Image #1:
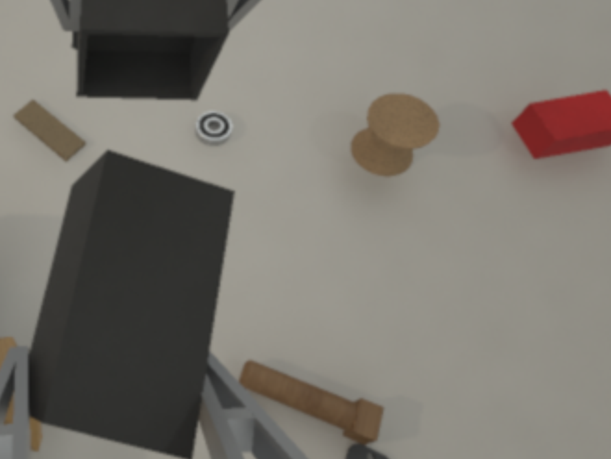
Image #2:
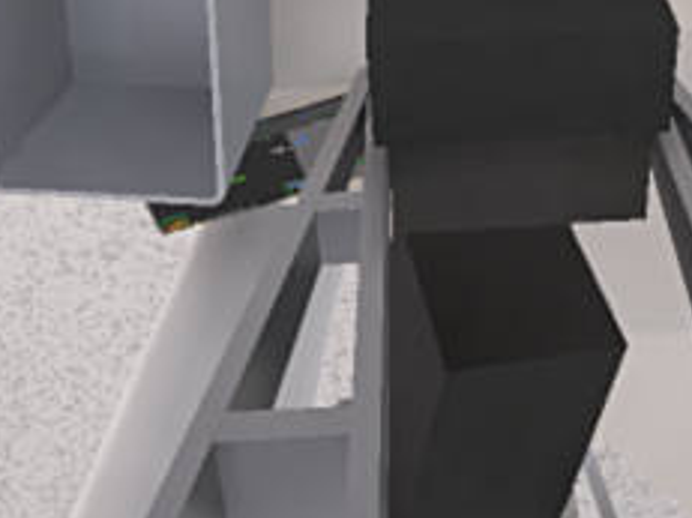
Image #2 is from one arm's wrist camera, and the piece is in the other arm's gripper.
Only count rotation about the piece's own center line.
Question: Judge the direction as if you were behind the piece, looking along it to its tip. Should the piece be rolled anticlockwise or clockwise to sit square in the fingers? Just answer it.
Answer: Anticlockwise
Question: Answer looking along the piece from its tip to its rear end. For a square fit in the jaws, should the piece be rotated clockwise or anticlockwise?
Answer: Clockwise
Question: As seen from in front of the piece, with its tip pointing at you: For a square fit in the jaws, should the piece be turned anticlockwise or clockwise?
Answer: Clockwise
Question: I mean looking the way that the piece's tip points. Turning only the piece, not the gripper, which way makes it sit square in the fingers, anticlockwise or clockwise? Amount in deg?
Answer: Anticlockwise, 14°
